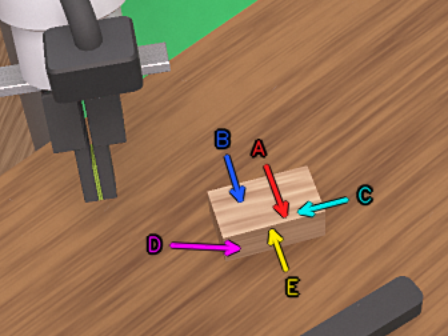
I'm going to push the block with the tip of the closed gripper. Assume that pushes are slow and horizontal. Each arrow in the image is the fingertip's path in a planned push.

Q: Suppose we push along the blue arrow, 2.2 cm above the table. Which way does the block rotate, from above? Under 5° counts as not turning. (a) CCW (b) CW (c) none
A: a
